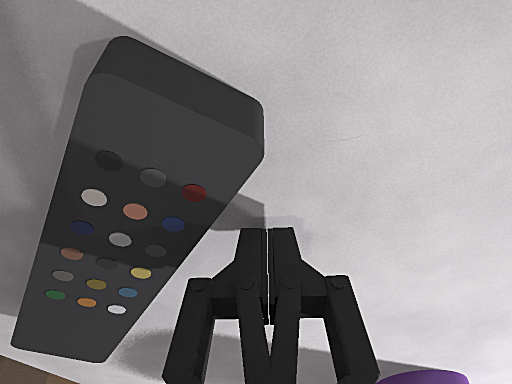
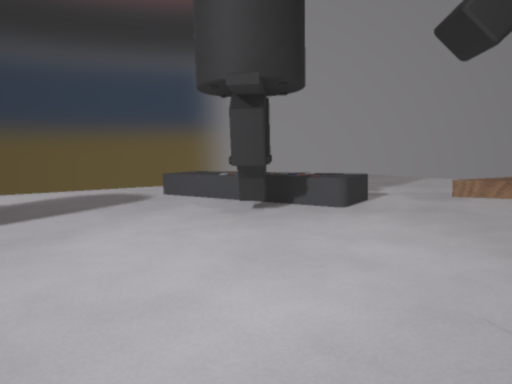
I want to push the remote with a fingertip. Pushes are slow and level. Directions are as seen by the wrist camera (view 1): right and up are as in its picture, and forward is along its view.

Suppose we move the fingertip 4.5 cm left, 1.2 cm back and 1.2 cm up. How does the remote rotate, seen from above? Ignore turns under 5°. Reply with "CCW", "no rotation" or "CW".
CCW
